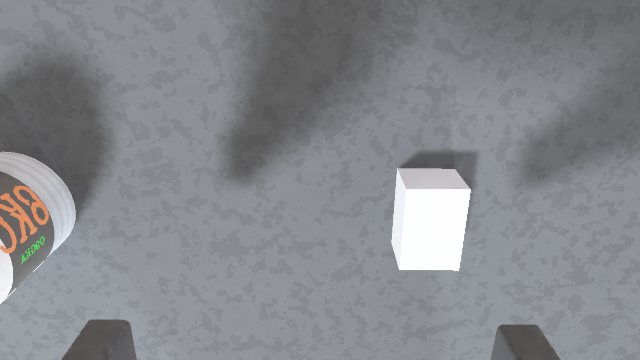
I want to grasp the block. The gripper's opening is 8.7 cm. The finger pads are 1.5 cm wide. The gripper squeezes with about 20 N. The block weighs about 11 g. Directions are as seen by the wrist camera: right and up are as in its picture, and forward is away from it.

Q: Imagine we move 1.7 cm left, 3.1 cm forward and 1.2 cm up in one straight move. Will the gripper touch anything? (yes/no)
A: no

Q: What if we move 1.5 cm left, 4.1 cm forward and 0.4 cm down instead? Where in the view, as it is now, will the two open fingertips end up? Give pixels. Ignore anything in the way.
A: (140, 314) and (399, 317)

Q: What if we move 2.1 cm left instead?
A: (50, 347) and (407, 351)

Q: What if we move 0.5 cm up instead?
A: (135, 327) and (491, 331)

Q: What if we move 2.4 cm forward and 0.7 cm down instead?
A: (166, 341) and (459, 344)

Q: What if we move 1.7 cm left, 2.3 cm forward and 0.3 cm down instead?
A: (111, 327) and (405, 331)
